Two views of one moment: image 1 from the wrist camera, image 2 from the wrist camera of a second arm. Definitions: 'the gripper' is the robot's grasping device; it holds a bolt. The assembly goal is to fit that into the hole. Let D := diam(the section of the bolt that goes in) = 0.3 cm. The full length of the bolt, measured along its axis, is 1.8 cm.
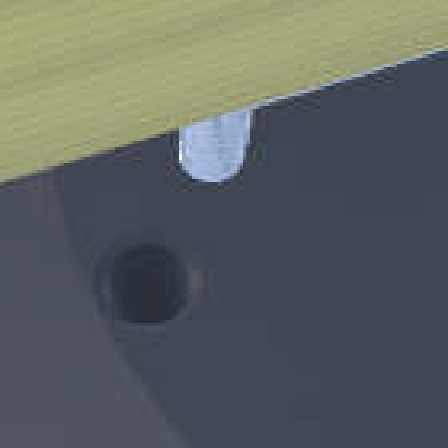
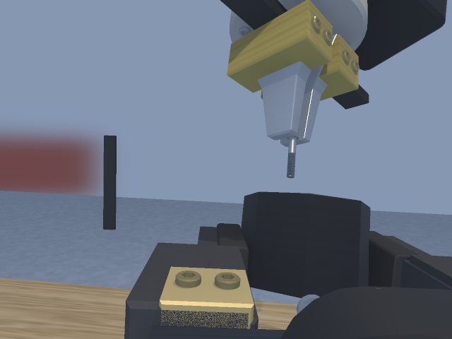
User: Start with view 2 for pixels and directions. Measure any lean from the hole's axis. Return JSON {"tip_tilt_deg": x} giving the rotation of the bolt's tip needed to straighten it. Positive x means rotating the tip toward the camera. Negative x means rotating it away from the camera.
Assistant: {"tip_tilt_deg": -7}
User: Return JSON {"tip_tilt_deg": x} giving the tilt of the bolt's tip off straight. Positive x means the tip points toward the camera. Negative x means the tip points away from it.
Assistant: {"tip_tilt_deg": 7}
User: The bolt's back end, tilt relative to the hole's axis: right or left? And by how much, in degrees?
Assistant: 1 degree left
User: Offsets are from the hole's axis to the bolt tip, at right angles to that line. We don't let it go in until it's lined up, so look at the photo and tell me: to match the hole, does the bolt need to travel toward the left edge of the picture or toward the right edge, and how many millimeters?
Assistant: Toward the right edge, 3.4 mm
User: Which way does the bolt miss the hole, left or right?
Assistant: left
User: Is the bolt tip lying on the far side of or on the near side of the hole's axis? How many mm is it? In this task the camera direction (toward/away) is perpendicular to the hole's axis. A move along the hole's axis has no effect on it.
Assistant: 1.7 mm to the far side
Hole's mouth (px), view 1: (147, 280)
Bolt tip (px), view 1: (211, 154)
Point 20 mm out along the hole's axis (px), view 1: (116, 35)
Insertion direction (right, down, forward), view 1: [0.10, 0.28, 0.95]
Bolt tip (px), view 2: (290, 177)
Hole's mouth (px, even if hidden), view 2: (298, 199)
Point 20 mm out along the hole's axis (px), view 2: (302, 146)
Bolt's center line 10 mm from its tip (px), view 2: (292, 152)
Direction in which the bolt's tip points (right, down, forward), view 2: [-0.12, 0.95, -0.30]
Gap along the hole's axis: 8.3 mm
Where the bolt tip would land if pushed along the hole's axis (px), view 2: (288, 198)
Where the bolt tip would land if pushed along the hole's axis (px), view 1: (216, 245)
